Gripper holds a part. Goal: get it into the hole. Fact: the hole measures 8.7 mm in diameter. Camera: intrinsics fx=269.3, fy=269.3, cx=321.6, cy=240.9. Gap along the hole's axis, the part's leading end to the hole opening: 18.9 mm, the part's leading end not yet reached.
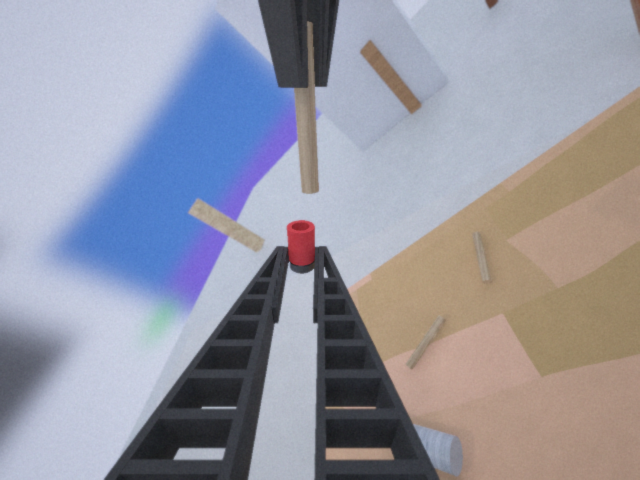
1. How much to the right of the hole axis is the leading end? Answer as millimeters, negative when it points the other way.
4.9
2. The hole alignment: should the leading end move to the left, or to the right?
Left
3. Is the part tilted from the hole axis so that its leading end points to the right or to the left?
Right
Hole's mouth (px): (300, 226)
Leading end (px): (310, 191)
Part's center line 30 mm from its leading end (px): (305, 114)
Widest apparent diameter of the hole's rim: 18 px
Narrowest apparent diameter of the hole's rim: 8 px
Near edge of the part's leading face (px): (310, 193)
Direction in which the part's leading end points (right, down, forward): [0.03, 0.87, 0.49]
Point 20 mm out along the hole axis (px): (298, 186)
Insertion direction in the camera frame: [0.00, 0.86, 0.52]
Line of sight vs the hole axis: 62°
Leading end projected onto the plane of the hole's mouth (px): (311, 229)
